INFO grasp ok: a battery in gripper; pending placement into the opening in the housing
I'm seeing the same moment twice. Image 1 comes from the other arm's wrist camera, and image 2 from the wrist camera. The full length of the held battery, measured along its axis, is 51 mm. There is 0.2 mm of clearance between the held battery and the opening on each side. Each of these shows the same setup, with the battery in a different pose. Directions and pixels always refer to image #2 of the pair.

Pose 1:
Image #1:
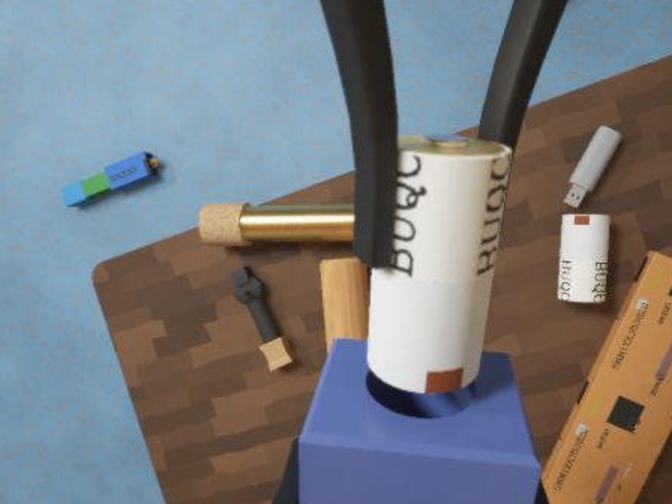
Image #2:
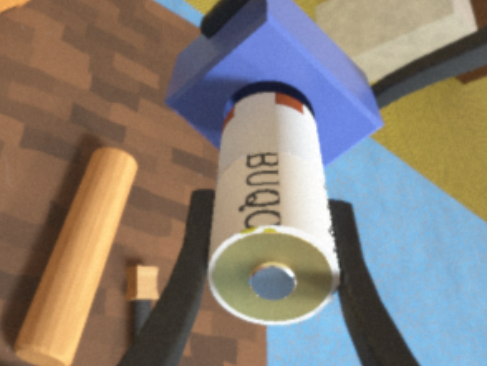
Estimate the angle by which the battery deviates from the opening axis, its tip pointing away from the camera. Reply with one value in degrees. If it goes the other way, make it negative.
0

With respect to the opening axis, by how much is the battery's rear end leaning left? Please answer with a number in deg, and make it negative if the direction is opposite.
0

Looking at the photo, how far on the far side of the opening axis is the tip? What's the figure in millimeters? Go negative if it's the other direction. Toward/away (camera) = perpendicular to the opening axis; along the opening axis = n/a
0
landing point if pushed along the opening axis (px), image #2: (268, 120)

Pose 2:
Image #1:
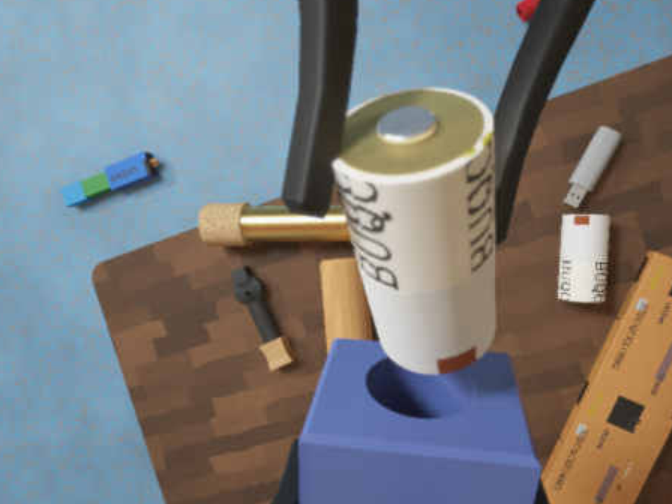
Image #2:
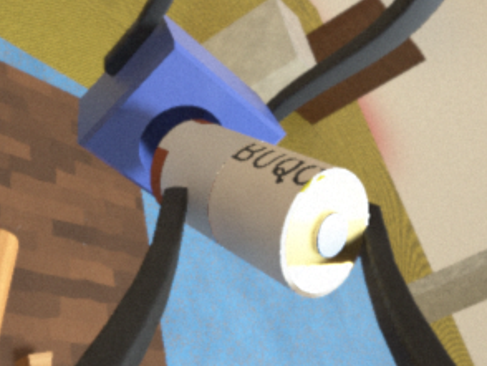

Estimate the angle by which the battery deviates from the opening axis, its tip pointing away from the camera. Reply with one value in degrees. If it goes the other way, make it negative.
4

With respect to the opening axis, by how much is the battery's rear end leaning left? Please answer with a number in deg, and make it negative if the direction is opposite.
-26

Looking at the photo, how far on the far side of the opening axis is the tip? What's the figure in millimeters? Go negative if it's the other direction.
-3
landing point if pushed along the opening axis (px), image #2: (181, 138)
